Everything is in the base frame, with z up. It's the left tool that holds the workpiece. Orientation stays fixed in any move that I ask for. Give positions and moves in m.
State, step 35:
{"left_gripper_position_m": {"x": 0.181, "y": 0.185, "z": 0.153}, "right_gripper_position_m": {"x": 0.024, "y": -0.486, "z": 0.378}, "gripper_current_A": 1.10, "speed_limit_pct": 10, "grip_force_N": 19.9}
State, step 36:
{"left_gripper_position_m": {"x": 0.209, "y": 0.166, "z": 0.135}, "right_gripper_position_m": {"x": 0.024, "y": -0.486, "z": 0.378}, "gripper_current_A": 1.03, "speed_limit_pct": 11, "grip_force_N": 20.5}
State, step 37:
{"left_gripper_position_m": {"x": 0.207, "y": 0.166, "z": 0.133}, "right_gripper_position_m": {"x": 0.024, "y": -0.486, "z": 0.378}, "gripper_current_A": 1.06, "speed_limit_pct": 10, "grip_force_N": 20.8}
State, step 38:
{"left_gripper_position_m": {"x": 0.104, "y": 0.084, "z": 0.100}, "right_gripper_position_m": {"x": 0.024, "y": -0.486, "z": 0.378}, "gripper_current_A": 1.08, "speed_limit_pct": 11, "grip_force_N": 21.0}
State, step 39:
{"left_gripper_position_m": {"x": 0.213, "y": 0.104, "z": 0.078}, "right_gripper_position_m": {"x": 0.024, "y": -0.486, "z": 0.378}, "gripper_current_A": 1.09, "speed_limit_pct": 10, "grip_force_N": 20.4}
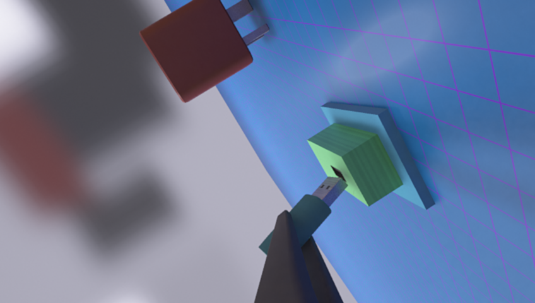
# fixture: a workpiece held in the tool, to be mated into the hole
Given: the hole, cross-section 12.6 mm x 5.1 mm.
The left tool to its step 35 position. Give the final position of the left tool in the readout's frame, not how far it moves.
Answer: {"x": 0.181, "y": 0.185, "z": 0.153}

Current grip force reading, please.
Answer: 20.4 N
